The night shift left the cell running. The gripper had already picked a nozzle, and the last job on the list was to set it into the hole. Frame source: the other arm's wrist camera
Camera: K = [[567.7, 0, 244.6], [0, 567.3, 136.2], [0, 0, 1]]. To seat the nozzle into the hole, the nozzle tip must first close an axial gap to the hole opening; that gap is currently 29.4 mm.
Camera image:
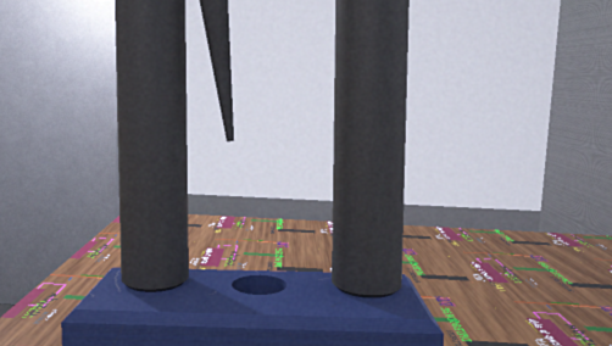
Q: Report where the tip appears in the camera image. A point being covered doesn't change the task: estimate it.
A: (230, 140)
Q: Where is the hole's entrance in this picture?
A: (259, 284)
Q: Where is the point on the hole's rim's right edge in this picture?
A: (286, 284)
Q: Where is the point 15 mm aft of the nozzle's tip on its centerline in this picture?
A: (221, 67)
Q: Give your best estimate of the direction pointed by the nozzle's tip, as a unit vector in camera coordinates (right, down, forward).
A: [0.11, 0.98, 0.18]
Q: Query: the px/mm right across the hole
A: 4.9
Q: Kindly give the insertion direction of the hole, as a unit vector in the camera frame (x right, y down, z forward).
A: [0.00, 0.99, 0.10]
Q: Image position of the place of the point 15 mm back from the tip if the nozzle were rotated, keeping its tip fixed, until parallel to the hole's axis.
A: (230, 67)
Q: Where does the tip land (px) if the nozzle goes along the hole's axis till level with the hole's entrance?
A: (231, 279)
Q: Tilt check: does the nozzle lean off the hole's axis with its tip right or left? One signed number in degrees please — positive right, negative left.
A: 6
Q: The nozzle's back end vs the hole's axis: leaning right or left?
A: Left
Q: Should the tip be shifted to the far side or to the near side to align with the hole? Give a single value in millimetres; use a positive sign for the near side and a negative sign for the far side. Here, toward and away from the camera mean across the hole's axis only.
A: 2.8
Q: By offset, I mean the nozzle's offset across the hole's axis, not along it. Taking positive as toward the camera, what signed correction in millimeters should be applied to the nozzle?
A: +2.8 mm
